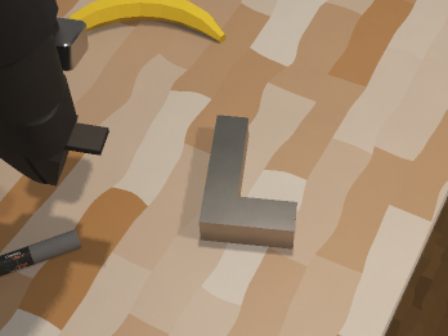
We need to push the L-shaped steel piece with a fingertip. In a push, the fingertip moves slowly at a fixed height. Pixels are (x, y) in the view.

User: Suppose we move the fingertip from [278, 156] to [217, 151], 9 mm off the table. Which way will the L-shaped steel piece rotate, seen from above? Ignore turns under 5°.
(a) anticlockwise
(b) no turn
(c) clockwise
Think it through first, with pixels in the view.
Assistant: In the view, it goes mostly left.
The center of mass is at [237, 191].
The push's line passes above the center of mass.
Pushing left, above the center of mass, turns it counterclockwise.
Answer: a
